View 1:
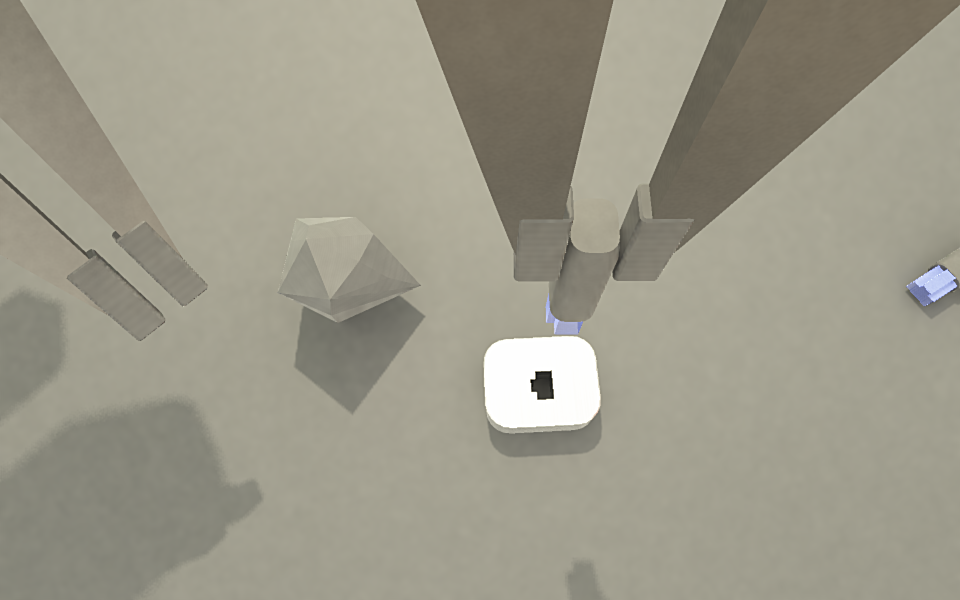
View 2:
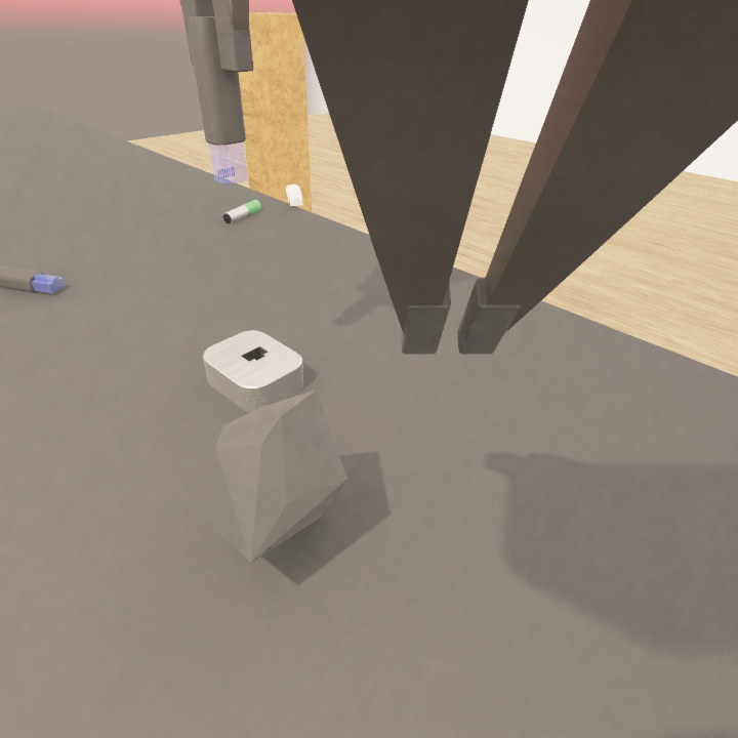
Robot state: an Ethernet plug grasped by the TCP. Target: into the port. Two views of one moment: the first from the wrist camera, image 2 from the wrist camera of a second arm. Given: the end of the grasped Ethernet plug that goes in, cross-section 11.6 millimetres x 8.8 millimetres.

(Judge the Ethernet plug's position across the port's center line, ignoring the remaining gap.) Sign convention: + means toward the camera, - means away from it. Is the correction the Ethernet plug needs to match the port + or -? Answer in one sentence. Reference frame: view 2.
The correction is -.
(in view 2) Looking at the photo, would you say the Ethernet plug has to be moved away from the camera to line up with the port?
Yes
